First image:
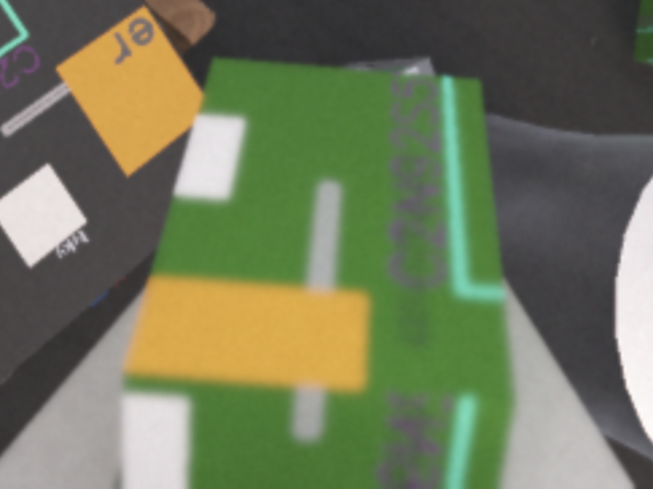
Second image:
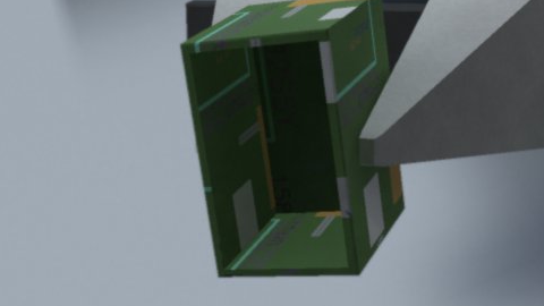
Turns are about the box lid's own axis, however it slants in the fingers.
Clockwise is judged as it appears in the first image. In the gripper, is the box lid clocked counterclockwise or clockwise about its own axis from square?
Clockwise
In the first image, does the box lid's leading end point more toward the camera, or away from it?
Away
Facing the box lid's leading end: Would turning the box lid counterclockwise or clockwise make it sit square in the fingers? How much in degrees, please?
Clockwise, 7.7 degrees
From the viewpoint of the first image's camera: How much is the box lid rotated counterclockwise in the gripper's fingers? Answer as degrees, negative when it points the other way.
-7.7
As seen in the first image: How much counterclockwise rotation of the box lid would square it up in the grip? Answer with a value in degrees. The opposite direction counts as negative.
+7.7
